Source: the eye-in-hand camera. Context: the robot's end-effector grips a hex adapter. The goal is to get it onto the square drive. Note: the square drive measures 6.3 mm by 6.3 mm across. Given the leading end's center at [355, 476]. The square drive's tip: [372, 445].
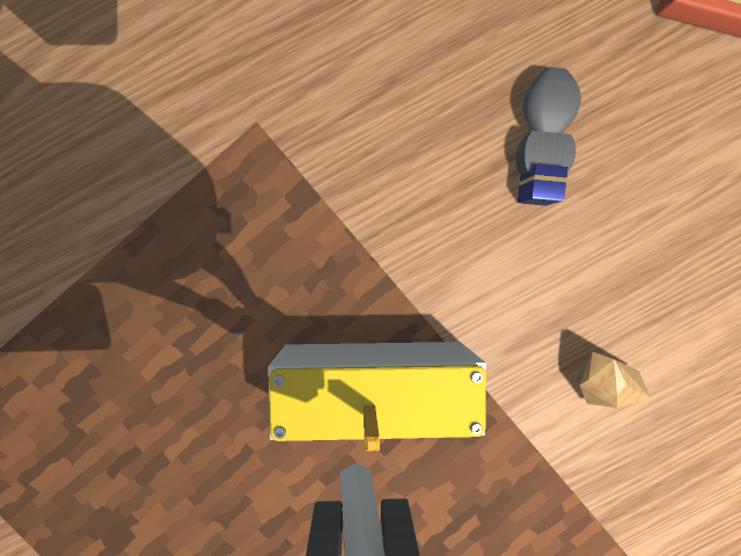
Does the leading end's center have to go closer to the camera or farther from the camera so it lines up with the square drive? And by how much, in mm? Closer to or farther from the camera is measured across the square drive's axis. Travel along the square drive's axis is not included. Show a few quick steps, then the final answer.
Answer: Leading end at [355, 476], square drive at [372, 445]
Gap along the axis ≈ 11.2 mm
Pushed straight on, it lands at [355, 460]
Its miss has a component of 13.7 px farther from the camera
Scale that way ≈ 2.27 px/mm
Offset = 13.7 / 2.27 = 6.0 mm
Answer: closer, 6.0 mm
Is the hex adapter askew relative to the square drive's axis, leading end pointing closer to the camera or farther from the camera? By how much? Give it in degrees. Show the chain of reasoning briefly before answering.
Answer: If it were straight, the hex adapter would be seen about 33° from end-on
It's seen about 45° from end-on
Its tail end leans 45 - 33 = 12° farther from the camera, so its leading end points closer to the camera
Answer: closer, 12°
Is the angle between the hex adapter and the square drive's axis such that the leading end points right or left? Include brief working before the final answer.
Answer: Leading end at [355, 476]
20 mm back along its center line: [360, 524]
If it were straight, that would be at [355, 514]
The difference has a component of 4.9 px right
At about 2.96 px/mm, that's 4.9 / 2.96 = 1.7 mm
Its tail end leans asin(1.7 / 20) = 5° that way, so its leading end points left
Answer: left
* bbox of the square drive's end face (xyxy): [366, 439, 378, 451]
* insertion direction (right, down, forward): [-0.02, -0.06, 1.00]
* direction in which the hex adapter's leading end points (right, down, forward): [-0.11, -0.26, 0.96]
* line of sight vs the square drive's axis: 29°
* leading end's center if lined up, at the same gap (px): [373, 461]
